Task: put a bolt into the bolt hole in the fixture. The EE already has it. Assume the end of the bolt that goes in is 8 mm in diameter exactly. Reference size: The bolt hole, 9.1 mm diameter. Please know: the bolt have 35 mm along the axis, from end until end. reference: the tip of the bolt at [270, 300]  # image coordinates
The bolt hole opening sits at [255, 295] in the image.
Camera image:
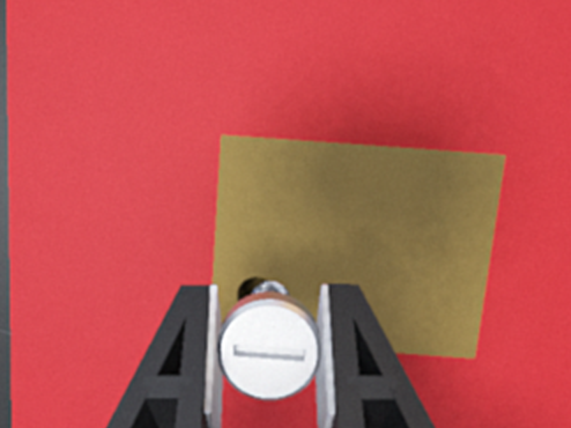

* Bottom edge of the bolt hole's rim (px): [255, 314]
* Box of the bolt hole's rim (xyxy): [236, 276, 274, 314]
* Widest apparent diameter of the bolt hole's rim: 38 px
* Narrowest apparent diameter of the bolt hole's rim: 37 px
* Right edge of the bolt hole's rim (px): [274, 295]
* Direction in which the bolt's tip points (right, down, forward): [0.04, -0.23, 0.97]

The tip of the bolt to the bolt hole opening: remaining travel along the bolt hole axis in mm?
Unclear from nearly end-on: about 16 to 32 mm. A side view would settle it.
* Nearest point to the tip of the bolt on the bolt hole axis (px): [253, 321]
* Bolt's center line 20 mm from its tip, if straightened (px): [271, 324]
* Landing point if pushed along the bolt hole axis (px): [270, 278]

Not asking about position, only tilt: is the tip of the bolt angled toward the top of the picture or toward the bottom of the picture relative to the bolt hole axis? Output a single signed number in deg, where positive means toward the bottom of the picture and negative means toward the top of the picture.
-1

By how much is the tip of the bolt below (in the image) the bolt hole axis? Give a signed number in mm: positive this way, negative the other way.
-4.2

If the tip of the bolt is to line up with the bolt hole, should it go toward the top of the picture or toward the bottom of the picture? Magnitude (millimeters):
Down, 4.2 mm
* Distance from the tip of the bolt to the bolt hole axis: 5.4 mm
